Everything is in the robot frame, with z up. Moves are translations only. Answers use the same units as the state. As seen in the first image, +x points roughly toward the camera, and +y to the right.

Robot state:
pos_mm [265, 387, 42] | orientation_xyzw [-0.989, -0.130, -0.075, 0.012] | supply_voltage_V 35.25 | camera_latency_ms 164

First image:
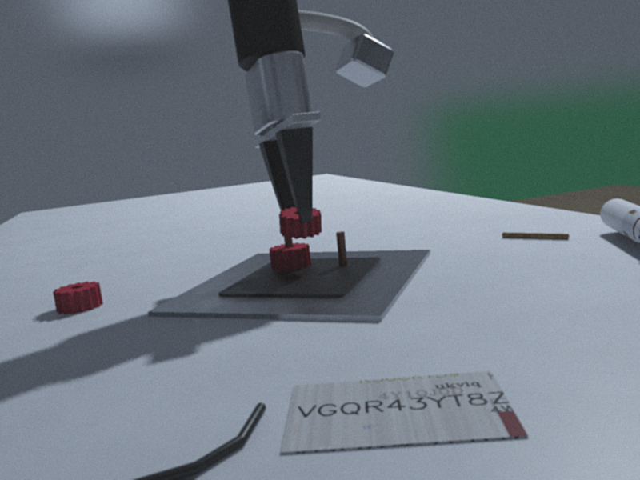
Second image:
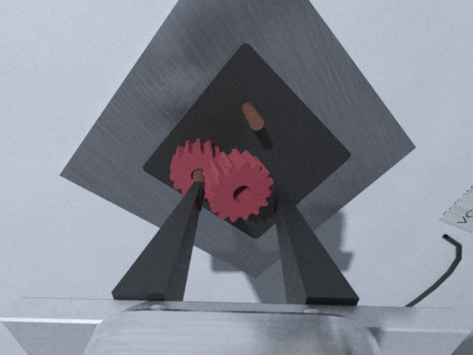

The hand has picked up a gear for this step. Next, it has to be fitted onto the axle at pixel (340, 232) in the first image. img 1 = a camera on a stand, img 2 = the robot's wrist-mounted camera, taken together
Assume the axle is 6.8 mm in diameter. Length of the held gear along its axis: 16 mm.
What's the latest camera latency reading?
164 ms
